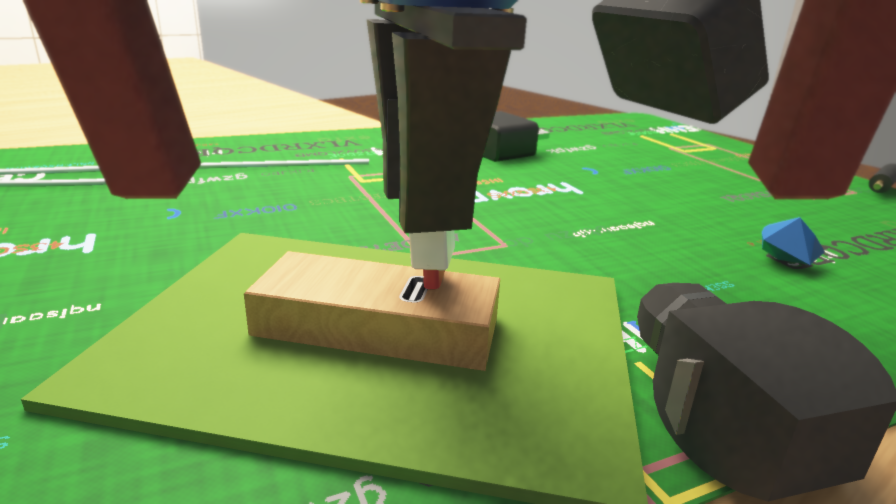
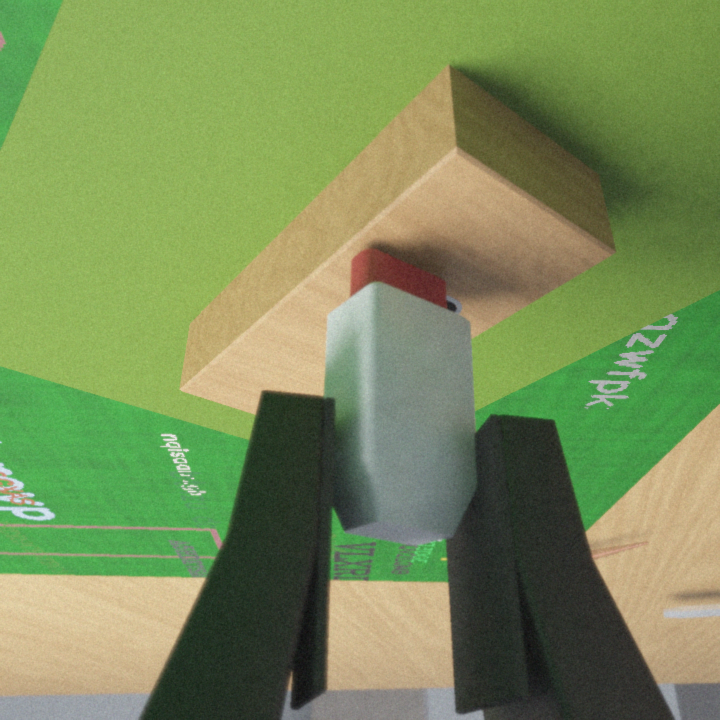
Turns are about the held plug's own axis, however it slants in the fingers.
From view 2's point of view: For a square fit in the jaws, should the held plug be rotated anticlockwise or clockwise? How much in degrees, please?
anticlockwise, 23.8°
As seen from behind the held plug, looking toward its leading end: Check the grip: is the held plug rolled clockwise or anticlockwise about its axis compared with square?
clockwise
